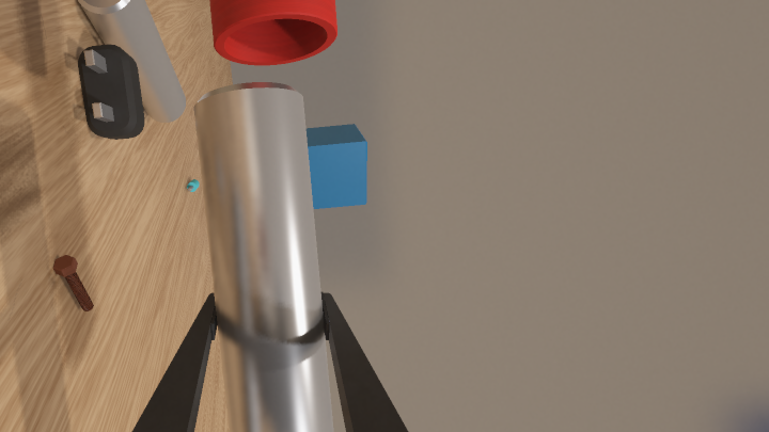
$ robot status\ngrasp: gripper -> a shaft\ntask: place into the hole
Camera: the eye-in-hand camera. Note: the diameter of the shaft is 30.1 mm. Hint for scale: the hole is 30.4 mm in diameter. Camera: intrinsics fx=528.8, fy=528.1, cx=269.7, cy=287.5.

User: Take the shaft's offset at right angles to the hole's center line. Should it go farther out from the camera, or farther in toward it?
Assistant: Farther out from the camera, 11.0 mm.

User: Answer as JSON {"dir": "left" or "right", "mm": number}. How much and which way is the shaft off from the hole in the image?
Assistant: {"dir": "left", "mm": 9.2}

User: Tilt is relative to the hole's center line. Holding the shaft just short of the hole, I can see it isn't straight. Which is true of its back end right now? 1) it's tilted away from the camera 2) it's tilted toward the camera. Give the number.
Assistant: 1

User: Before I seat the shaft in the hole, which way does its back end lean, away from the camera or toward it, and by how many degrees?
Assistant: Away from the camera, by 2 degrees.
